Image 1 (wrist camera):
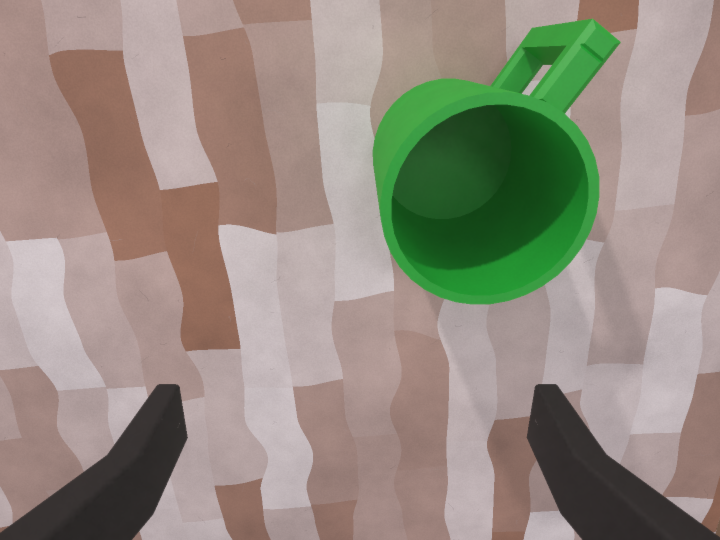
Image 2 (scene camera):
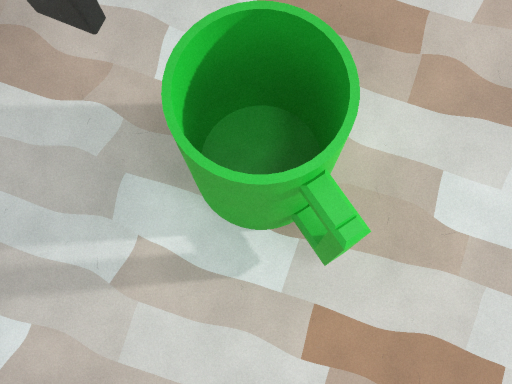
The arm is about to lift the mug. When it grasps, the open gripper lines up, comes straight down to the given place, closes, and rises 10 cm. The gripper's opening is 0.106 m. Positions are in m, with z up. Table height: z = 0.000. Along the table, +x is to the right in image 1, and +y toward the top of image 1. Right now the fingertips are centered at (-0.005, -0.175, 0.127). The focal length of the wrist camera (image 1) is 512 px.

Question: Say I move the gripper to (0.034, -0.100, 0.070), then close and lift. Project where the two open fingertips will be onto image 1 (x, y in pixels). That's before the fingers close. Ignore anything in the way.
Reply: (316, 136) and (618, 137)

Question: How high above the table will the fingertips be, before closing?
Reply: 0.070 m

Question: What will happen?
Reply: It's held firmly, and lifts cleanly.

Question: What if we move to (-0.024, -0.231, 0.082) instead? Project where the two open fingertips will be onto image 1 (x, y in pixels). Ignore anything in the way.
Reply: (189, 451) and (436, 451)

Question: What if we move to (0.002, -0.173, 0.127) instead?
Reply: (204, 409) and (552, 408)

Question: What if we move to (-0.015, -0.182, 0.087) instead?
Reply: (192, 362) and (469, 362)

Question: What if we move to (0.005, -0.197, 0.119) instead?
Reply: (230, 451) and (545, 451)

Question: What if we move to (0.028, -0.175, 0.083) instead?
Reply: (304, 339) and (580, 339)

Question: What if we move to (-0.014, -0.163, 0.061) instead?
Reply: (208, 287) and (463, 288)

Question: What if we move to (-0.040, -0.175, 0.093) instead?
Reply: (116, 354) and (406, 354)

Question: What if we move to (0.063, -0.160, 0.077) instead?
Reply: (397, 296) and (672, 297)
